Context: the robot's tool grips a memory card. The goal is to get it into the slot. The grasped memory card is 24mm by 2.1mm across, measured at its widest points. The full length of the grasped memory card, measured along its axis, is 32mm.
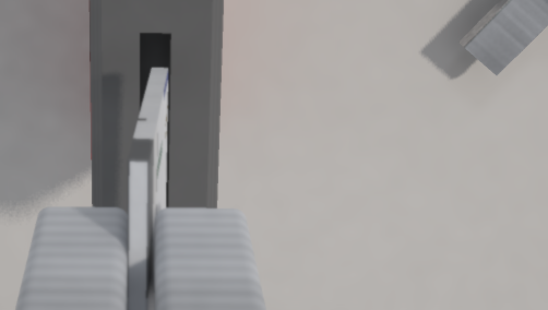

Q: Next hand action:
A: Tilt the memory card's back end 4° to the right and 2° away from the viewer, pivoting on its leading end. Move the memory card 0.1 cm toward the viewer. Then slide it straight in.
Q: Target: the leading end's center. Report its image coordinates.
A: (158, 155)
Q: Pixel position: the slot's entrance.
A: (154, 123)
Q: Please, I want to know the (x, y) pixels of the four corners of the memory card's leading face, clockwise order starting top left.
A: (151, 67), (168, 67), (165, 239), (149, 238)
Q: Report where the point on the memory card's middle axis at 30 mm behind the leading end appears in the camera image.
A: (139, 264)
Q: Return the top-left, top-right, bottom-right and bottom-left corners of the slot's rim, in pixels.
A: (139, 32), (171, 33), (168, 208), (138, 208)
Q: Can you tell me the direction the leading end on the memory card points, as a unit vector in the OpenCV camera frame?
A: [0.08, -0.25, 0.96]
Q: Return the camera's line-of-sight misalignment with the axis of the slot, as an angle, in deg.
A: 22°
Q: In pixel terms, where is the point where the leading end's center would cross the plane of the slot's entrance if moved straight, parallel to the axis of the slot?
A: (157, 131)
